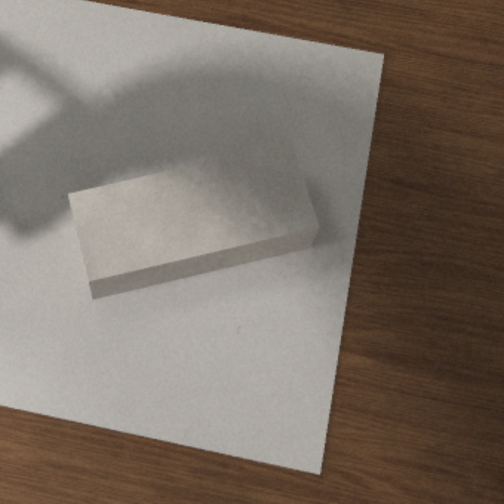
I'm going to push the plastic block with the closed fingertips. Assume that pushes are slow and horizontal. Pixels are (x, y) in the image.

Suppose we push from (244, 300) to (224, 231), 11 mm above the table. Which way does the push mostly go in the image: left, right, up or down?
up

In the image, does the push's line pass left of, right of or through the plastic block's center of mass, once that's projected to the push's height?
Right of it

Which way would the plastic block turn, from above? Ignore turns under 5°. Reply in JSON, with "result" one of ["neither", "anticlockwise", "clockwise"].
{"result": "anticlockwise"}
